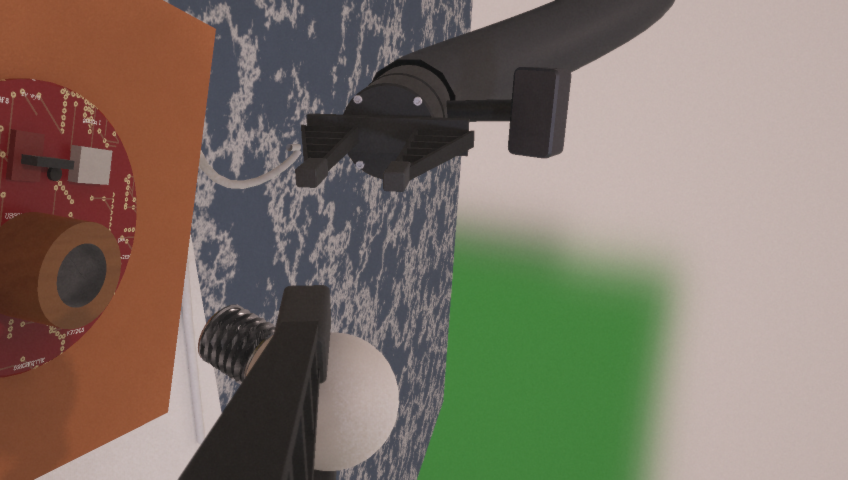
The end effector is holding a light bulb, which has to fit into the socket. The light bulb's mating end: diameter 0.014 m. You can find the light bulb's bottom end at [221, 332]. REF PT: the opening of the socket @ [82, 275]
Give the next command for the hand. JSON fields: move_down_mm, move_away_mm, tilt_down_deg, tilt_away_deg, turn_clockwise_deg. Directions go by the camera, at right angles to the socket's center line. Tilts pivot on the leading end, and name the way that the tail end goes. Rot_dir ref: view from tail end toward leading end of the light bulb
{"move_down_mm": -5.9, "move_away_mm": 0.6, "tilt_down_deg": -16, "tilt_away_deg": 8, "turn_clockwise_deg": 0}
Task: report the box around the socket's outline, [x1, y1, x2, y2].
[56, 243, 106, 307]
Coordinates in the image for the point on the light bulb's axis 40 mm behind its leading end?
[372, 424]
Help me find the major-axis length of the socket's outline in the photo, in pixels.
66 px
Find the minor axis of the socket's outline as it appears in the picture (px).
47 px
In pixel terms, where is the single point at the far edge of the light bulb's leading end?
[238, 336]
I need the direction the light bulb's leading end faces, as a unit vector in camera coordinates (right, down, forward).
[-0.84, -0.39, 0.37]
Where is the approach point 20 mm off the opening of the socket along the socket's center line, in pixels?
[158, 291]
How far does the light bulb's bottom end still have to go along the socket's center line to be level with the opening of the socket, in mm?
37.6 mm
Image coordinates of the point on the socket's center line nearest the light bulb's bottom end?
[229, 305]
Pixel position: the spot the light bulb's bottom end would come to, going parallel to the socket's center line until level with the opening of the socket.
[73, 300]
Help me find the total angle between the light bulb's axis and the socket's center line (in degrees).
17 degrees
